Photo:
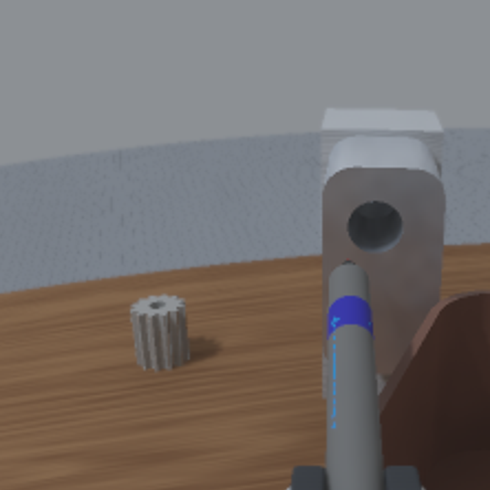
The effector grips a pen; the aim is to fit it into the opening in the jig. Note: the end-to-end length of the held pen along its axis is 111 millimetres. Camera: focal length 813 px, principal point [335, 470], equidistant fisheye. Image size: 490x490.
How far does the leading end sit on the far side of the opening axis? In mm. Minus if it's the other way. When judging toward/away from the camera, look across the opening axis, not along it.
4
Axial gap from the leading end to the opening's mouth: 13 mm
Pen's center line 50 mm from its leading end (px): [351, 371]
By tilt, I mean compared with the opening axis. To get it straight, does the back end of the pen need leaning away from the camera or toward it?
Toward the camera
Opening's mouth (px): [375, 227]
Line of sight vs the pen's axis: 25°
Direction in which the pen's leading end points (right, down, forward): [0.00, -0.64, 0.77]
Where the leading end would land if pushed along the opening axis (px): [349, 242]
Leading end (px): [348, 260]
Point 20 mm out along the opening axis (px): [376, 253]
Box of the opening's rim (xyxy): [347, 201, 403, 253]
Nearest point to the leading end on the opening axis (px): [375, 244]
